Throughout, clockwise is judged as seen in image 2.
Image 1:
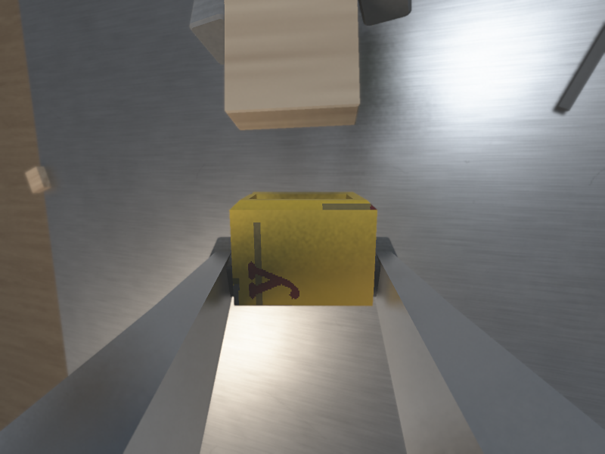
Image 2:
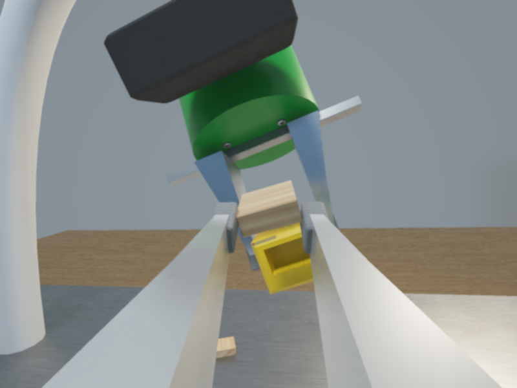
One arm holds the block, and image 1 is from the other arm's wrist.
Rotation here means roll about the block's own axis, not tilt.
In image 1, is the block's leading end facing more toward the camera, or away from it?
toward

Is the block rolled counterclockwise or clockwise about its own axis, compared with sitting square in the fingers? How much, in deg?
counterclockwise, 17 degrees
